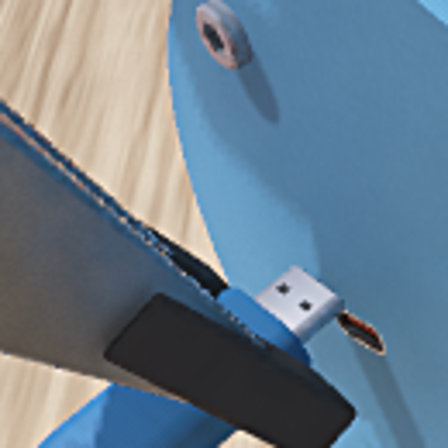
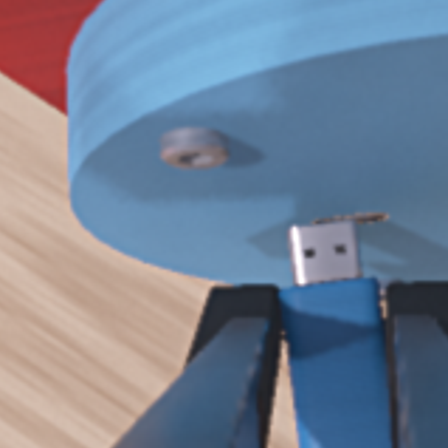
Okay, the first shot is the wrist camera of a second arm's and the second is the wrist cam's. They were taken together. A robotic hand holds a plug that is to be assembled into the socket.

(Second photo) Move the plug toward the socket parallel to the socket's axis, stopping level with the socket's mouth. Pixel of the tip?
(320, 208)
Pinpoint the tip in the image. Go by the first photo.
(320, 285)
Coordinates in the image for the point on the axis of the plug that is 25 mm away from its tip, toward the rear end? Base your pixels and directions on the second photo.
(347, 433)
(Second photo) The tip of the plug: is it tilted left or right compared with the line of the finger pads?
left
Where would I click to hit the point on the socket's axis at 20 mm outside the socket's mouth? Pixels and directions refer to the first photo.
(206, 413)
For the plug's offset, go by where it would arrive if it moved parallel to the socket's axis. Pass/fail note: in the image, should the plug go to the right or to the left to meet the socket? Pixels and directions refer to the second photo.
To the right
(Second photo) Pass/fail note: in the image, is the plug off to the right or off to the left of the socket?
Off to the left
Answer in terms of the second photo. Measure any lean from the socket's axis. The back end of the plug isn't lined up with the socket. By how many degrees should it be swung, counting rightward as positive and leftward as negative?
-4°
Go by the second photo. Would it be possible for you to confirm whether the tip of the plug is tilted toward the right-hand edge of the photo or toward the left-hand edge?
It is tilted toward the left-hand edge.
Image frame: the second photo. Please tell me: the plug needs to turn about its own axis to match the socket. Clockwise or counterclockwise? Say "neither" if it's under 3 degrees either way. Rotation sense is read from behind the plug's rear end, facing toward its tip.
counterclockwise
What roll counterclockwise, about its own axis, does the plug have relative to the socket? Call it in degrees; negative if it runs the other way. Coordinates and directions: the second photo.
-16
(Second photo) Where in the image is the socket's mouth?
(349, 219)
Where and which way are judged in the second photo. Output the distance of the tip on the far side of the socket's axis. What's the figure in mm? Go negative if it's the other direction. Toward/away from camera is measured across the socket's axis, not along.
-5.5
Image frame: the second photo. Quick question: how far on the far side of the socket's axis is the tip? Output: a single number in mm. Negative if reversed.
-5.5
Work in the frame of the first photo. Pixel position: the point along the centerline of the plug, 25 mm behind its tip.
(146, 431)
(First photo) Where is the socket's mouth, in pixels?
(359, 330)
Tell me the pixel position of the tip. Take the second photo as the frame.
(321, 223)
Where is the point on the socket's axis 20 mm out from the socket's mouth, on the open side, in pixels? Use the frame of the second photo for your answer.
(358, 380)
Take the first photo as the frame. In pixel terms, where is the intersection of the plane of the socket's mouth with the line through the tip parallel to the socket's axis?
(334, 278)
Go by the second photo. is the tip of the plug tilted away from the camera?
no
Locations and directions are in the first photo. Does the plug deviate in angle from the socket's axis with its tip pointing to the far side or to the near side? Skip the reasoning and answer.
near side
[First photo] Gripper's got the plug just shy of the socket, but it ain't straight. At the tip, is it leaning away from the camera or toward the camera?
Toward
